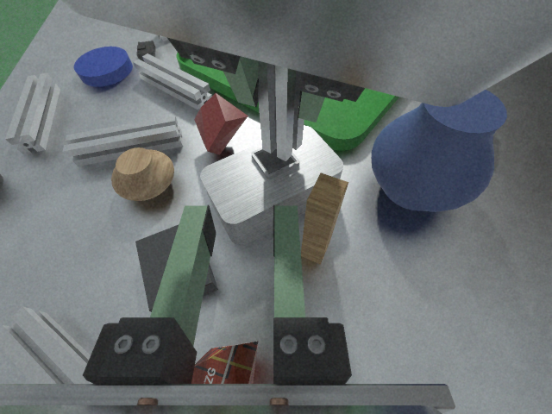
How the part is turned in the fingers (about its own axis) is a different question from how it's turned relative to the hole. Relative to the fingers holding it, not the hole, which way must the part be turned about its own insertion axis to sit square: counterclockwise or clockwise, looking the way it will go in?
Counterclockwise
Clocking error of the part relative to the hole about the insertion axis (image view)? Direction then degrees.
CCW 24.2 deg
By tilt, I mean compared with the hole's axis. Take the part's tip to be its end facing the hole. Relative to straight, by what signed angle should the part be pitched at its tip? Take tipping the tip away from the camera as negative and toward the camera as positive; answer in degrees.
-1.8°
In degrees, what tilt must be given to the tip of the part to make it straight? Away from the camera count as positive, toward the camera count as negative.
+1.8°
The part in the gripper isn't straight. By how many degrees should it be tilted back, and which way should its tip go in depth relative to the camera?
1.8°, tip away from the camera
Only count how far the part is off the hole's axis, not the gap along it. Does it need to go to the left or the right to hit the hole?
left
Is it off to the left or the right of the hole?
right
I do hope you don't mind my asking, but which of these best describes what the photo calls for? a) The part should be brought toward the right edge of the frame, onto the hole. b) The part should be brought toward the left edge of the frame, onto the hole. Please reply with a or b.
b
